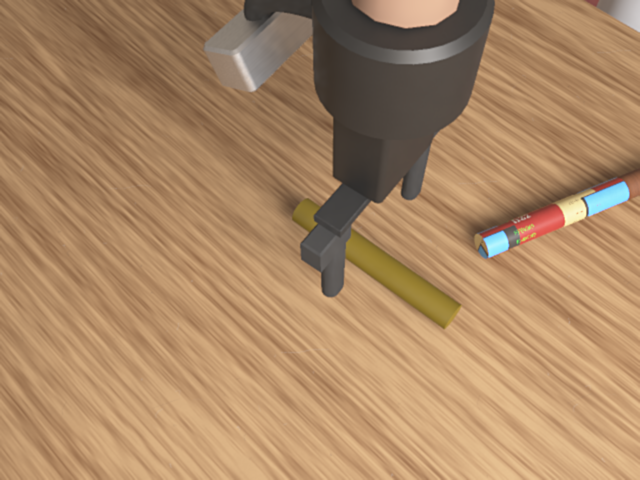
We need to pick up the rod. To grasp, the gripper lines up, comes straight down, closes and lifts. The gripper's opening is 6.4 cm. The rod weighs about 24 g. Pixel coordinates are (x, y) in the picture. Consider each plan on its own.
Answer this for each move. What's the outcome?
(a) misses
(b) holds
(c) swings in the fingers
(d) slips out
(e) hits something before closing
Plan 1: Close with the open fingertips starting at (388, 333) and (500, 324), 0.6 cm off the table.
d
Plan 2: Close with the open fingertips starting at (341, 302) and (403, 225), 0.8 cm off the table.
b
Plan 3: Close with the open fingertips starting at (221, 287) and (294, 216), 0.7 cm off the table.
e
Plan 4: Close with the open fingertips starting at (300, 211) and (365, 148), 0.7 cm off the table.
e
